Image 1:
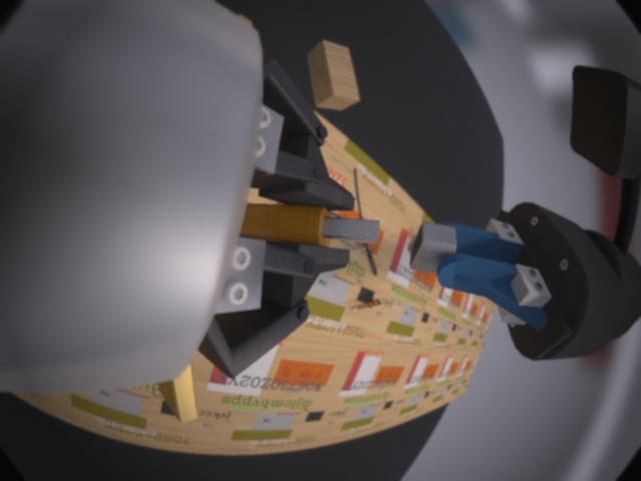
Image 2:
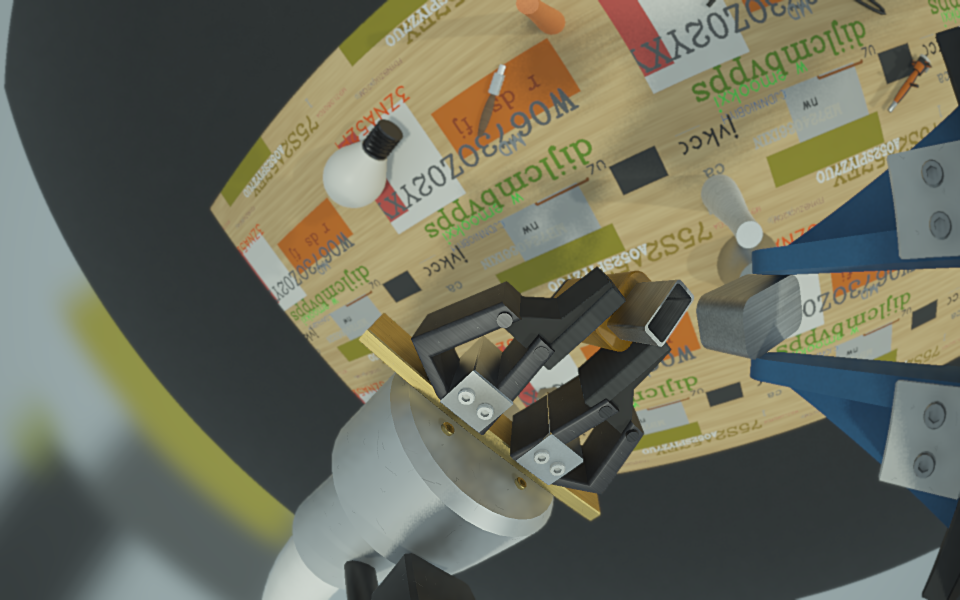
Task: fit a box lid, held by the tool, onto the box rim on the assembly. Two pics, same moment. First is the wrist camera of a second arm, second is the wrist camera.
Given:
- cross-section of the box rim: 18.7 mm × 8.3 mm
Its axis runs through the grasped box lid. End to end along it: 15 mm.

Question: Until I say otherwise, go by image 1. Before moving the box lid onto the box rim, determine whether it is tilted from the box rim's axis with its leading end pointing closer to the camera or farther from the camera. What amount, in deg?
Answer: 0.5° farther
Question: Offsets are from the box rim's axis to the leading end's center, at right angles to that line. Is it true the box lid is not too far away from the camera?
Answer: No
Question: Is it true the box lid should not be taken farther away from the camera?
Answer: Yes
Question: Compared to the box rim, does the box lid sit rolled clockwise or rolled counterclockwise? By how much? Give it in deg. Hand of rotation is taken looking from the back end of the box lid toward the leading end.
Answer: 30.8° clockwise
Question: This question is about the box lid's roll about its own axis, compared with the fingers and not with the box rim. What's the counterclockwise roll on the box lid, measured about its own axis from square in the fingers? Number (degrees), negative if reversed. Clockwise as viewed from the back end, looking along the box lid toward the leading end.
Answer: 17.7
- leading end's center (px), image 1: [416, 246]
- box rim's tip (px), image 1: [378, 233]
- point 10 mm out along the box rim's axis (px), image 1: [401, 235]
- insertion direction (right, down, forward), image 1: [-0.97, -0.09, 0.21]
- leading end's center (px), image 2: [729, 310]
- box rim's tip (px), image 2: [670, 312]
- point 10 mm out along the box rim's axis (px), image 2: [693, 313]
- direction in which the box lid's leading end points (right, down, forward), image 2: [-0.23, -0.06, 0.97]
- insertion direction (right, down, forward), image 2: [-0.17, 0.00, 0.99]
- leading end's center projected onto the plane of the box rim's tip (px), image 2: [686, 309]
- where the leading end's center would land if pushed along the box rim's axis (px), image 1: [376, 242]
